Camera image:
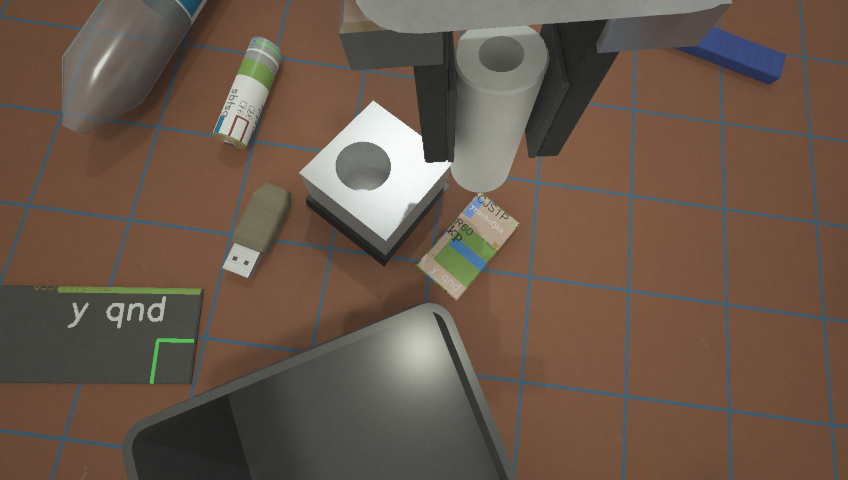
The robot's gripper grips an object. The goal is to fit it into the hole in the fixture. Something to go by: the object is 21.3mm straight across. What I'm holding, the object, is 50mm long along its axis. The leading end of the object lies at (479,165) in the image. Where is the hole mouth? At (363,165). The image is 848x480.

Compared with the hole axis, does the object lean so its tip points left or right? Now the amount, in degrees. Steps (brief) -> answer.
Tip at (479,165)
30 mm back along its center line: (490,112)
If it were straight, that would be at (508,114)
The difference has a component of 18.4 px left
At about 3.55 px/mm, that's 18.4 / 3.55 = 5.2 mm
Its tail end leans asin(5.2 / 30) = 10° that way, so its tip points right
=> right, 10°
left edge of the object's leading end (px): (451,162)
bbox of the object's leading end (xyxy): [450, 140, 509, 192]
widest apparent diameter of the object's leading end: 59 px
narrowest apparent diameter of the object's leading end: 52 px
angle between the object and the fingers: 0°
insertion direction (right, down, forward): [-0.11, 0.27, 0.96]
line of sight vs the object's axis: 30°
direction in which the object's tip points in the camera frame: [0.06, 0.29, 0.95]
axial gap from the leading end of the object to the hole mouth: 12.7 mm
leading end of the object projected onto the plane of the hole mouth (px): (471,181)
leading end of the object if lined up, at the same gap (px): (361,148)
